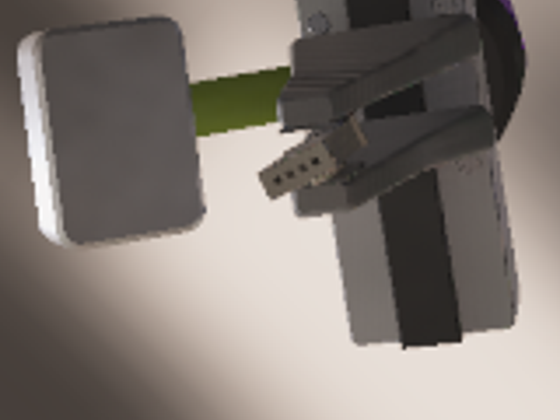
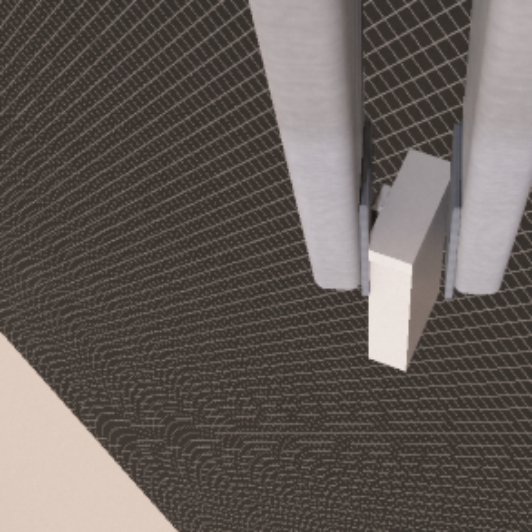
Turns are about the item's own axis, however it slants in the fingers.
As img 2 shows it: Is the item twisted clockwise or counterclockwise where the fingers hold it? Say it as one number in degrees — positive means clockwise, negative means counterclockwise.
+19
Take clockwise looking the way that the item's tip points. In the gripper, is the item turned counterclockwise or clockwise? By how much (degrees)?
clockwise, 19 degrees
